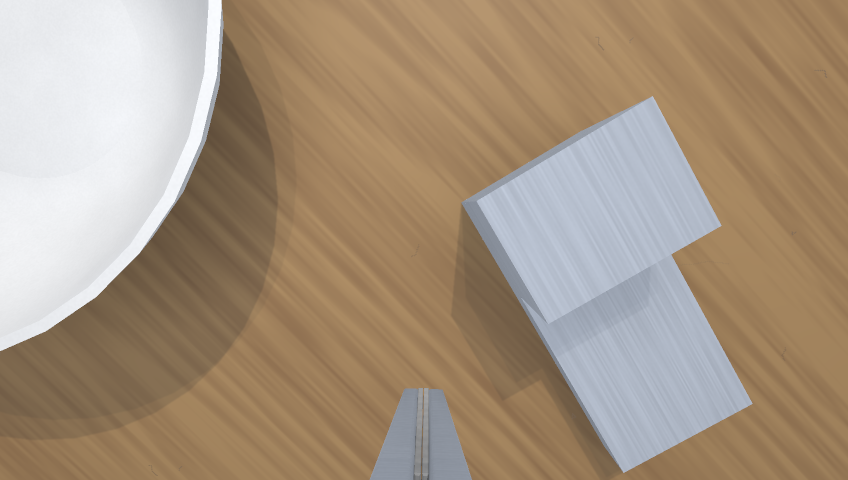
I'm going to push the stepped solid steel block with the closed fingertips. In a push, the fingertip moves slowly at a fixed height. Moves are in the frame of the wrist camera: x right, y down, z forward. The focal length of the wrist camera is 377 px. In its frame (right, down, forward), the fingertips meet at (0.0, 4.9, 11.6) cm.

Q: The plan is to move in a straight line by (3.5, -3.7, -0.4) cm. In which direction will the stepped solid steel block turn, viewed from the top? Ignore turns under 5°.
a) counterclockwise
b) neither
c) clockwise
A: c
